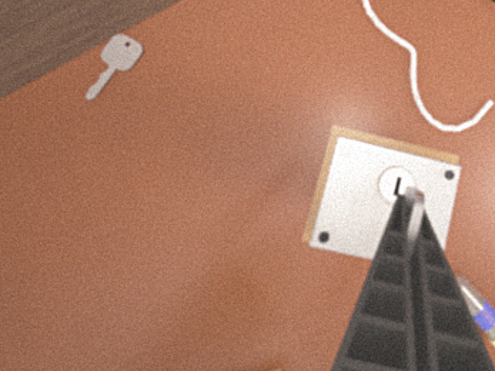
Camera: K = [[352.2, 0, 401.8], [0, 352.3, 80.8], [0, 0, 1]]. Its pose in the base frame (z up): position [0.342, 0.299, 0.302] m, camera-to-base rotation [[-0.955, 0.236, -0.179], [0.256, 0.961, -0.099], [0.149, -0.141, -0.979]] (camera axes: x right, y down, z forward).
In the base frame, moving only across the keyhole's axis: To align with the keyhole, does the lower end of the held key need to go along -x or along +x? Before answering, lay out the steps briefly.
Move right ≈ 1.8 mm, along [-0.97, 0.26, 0.00]
Move toward the bottom of the picture ≈ -6.9 mm, along [0.26, 0.97, 0.00]
x: 1.8 × -0.97 + -6.9 × 0.26 = -3.5 mm
Final answer: -x
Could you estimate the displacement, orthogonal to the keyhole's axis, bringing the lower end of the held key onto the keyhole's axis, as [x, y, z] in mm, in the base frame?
[-3.6, -6.2, 0.0]
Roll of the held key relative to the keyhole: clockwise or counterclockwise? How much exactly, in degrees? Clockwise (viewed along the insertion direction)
Clockwise, 2°
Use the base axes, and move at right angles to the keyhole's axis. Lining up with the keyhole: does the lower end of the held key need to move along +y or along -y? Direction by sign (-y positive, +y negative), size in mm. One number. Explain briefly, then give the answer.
Move right ≈ 1.8 mm, along [-0.97, 0.26, 0.00]
Move toward the bottom of the picture ≈ -6.9 mm, along [0.26, 0.97, 0.00]
y: 1.8 × 0.26 + -6.9 × 0.97 = -6.2 mm
Final answer: 6.2
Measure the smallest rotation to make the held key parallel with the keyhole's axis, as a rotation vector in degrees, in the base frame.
[0, 0, 0]
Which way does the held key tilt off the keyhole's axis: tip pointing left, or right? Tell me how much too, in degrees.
0°
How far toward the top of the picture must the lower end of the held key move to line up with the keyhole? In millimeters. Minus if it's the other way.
6.9
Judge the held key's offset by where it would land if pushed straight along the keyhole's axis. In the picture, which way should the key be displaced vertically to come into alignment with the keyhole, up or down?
Up
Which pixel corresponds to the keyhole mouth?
[397, 186]
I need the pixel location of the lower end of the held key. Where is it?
[395, 204]
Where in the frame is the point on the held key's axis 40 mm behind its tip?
[410, 229]
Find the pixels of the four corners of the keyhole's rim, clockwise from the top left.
[397, 175], [402, 176], [397, 196], [392, 195]
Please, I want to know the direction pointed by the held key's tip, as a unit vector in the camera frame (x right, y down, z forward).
[-0.15, 0.14, 0.98]
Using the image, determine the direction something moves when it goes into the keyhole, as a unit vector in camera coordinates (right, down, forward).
[-0.15, 0.14, 0.98]
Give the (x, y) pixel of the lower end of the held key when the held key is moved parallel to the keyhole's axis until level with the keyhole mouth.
[393, 201]
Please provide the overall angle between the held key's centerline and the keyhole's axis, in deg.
0°
